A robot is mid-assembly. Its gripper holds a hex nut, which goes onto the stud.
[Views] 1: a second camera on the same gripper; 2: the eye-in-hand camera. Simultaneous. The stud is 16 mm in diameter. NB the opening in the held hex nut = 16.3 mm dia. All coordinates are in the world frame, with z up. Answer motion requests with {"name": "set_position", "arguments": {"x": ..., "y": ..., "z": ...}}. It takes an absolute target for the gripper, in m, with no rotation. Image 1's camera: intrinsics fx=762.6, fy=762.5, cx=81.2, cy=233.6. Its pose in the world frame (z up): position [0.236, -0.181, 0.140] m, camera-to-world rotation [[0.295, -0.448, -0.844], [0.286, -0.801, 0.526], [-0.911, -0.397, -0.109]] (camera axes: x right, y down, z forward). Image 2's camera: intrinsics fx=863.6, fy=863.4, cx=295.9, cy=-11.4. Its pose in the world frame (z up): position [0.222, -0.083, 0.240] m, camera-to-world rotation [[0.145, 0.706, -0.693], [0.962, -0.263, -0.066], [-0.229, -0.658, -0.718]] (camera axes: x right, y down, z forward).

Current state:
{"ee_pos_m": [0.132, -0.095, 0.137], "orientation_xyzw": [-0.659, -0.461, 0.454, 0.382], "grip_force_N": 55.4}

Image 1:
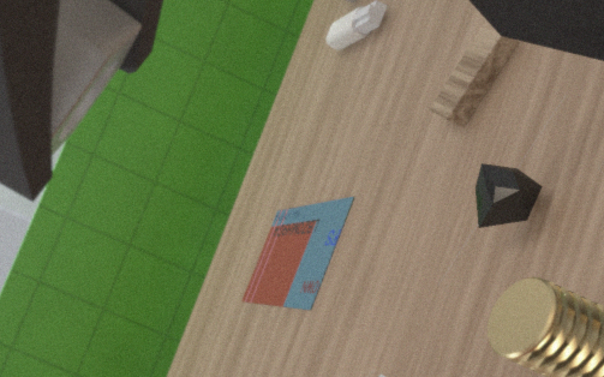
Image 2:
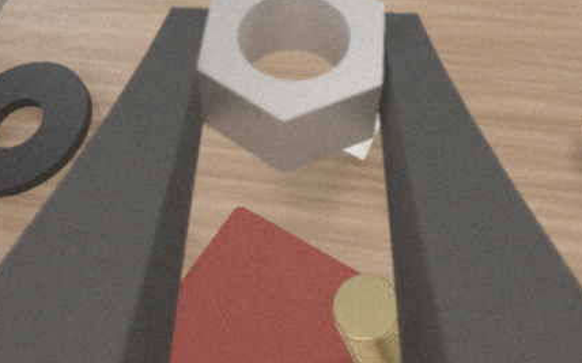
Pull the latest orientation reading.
[-0.659, -0.461, 0.454, 0.382]
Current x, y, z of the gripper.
[0.132, -0.095, 0.137]
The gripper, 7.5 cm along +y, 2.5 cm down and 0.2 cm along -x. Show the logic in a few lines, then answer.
Now at [0.132, -0.095, 0.137]
Move by [-0.002, 0.075, -0.025]
x: 0.132 - 0.002 = 0.130
y: -0.095 + 0.075 = -0.020
z: 0.137 - 0.025 = 0.112
So: {"name": "set_position", "arguments": {"x": 0.130, "y": -0.020, "z": 0.112}}
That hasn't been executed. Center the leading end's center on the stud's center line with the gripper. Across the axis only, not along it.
{"name": "set_position", "arguments": {"x": 0.131, "y": -0.098, "z": 0.137}}
